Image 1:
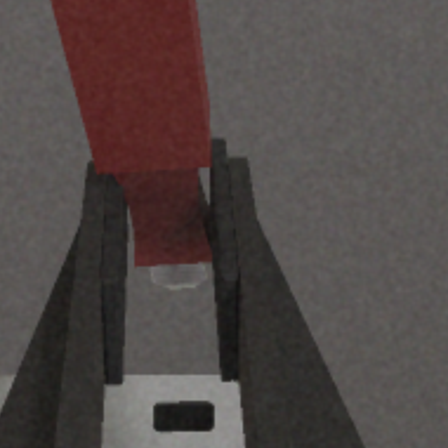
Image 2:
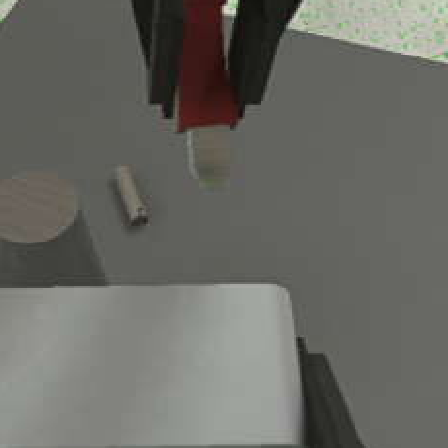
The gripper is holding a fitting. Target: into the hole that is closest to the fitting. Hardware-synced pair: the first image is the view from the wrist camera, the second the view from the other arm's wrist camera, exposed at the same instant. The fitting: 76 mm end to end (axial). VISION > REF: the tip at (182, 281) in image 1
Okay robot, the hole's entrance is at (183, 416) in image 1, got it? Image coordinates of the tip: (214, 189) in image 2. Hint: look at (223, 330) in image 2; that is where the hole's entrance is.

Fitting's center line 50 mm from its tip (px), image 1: (144, 85)
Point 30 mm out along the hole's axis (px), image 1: (181, 265)
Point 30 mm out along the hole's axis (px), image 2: (212, 187)
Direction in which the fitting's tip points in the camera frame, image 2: [0.10, 0.98, -0.18]
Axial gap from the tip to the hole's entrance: 28.3 mm
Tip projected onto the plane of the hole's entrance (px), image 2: (225, 326)
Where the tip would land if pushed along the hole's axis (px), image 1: (184, 424)
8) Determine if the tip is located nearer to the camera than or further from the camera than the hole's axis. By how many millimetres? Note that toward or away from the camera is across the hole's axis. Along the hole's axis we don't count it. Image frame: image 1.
Nearer, 1.8 mm
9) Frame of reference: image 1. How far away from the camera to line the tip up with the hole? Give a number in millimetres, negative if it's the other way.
1.8
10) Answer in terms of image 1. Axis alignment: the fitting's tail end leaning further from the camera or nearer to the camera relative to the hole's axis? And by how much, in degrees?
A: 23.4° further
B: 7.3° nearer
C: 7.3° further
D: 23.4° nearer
D
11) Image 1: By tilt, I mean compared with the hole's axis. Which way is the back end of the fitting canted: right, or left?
It's canted left.
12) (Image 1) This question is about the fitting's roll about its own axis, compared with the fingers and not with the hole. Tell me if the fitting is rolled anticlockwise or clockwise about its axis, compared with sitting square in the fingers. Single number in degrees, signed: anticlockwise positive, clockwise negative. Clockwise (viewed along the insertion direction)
-1.0
